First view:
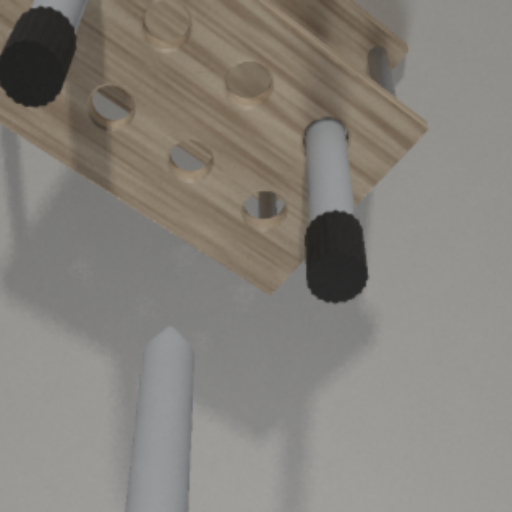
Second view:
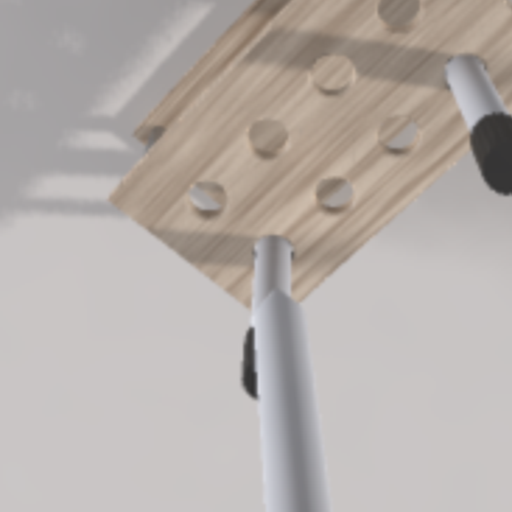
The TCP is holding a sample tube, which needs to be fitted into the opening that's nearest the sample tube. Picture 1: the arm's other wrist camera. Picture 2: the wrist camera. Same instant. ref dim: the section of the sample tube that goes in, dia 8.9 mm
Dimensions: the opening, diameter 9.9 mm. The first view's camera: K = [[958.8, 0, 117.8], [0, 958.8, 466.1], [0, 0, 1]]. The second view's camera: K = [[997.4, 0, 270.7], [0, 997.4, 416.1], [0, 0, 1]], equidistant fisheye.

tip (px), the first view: (170, 331)
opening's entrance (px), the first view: (190, 161)
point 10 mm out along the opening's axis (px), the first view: (187, 182)
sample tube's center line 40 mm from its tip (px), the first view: (159, 479)
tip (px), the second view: (277, 293)
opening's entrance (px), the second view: (267, 139)
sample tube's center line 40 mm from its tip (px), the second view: (292, 445)
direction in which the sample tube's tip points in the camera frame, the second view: [-0.05, -0.64, 0.77]
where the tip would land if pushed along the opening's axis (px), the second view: (281, 143)
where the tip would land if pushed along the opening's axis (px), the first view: (193, 147)

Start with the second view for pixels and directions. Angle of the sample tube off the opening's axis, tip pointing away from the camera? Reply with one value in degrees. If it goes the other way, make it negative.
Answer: -2

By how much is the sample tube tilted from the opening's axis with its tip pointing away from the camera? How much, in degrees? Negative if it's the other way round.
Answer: -2

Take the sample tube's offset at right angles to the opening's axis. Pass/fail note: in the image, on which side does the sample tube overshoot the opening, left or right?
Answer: Right

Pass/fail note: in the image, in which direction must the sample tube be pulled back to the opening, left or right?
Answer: Left

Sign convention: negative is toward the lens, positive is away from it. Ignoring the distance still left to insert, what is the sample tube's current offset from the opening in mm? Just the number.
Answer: 1.0

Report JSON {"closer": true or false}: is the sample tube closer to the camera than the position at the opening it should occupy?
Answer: {"closer": false}

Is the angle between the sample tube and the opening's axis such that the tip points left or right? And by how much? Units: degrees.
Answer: left, 4 deg

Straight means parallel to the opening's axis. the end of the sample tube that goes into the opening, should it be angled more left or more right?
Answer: right

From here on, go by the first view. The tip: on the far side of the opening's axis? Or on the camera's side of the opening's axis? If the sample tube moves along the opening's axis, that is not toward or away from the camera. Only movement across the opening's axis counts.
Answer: camera's side

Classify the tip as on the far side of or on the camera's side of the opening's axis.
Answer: camera's side
